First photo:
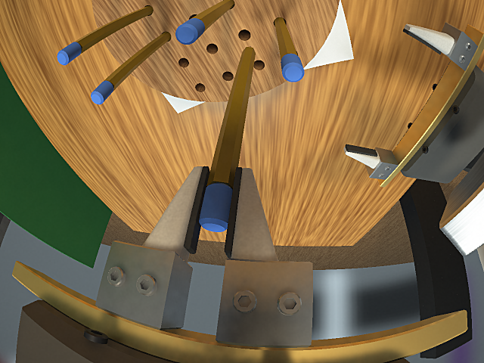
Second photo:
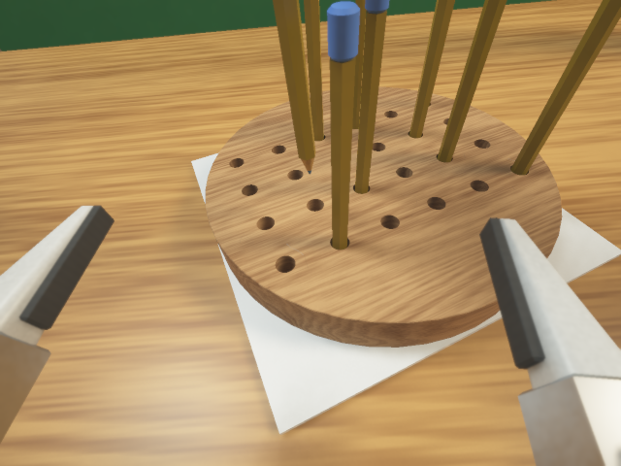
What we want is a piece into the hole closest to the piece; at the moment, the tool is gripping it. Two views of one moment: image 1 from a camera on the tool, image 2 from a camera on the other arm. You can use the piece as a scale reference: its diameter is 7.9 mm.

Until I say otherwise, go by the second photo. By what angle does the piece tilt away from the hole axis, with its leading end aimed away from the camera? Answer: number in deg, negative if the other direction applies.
-1
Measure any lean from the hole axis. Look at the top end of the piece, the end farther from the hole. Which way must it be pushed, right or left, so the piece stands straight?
Right
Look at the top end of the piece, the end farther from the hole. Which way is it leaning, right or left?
Left
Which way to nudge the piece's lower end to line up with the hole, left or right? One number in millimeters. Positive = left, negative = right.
-1.4
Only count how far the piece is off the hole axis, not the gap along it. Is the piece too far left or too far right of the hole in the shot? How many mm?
Left, 1.4 mm
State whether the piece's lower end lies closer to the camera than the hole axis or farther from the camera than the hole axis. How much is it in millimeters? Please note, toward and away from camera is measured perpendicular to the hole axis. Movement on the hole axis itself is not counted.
closer, 5.8 mm
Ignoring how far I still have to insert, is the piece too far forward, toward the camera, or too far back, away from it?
It's too far forward.
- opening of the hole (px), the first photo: [244, 35]
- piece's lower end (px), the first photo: [250, 46]
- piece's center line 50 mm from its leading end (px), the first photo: [241, 84]
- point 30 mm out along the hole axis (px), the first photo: [240, 46]
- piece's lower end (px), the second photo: [309, 173]
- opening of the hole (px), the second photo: [315, 205]
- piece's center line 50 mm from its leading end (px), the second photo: [292, 51]
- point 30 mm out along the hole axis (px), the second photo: [311, 157]
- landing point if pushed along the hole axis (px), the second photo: [313, 213]
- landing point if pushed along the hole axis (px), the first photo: [252, 36]
